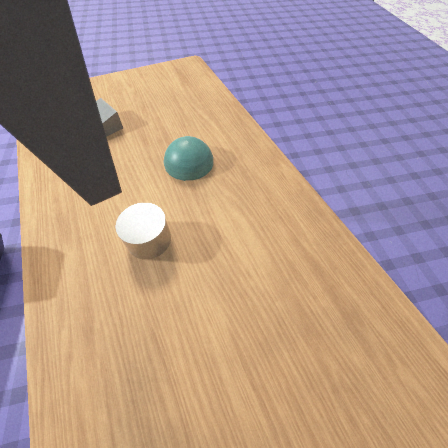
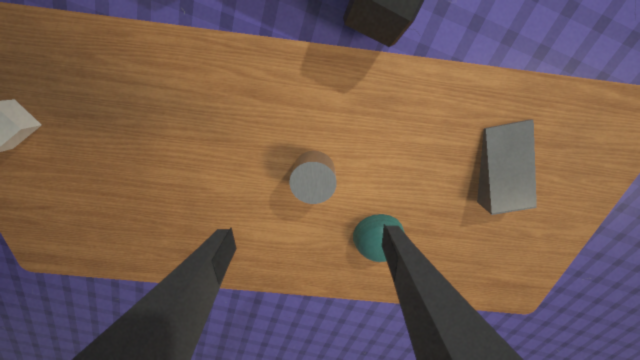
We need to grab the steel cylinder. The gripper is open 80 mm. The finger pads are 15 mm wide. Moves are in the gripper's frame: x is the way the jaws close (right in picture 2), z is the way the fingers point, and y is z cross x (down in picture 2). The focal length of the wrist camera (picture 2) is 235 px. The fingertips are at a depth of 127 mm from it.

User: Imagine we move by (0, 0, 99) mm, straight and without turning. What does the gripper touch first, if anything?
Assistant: Nothing
